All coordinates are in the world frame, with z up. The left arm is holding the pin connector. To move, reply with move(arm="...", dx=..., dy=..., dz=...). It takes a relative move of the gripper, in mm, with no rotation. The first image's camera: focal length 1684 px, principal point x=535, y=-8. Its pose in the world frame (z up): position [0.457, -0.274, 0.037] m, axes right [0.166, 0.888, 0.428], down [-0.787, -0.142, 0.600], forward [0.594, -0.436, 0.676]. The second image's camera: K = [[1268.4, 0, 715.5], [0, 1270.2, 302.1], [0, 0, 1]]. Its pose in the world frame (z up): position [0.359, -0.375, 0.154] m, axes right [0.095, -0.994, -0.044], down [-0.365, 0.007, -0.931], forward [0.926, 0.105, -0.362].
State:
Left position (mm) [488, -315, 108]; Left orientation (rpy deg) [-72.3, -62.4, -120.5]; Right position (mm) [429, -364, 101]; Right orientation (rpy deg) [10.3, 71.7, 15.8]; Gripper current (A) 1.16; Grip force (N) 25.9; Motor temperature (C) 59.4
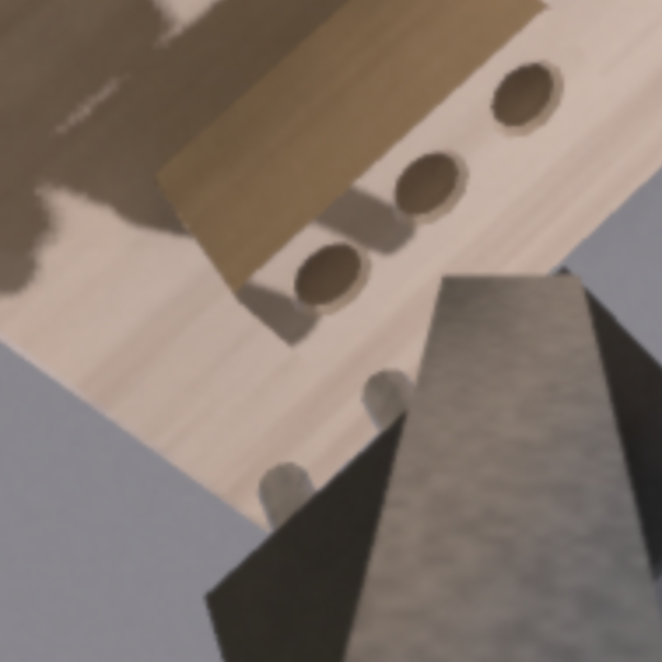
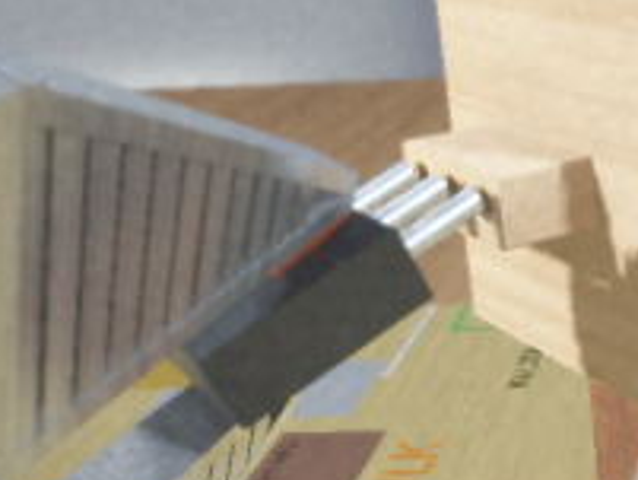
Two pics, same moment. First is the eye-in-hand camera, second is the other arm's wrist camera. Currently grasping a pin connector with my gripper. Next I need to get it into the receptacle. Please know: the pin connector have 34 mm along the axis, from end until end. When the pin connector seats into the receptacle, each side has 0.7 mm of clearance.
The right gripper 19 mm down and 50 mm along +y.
move(arm="right", dx=0, dy=50, dz=-19)
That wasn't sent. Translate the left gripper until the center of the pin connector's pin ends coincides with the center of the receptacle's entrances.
move(arm="left", dx=11, dy=3, dz=-4)
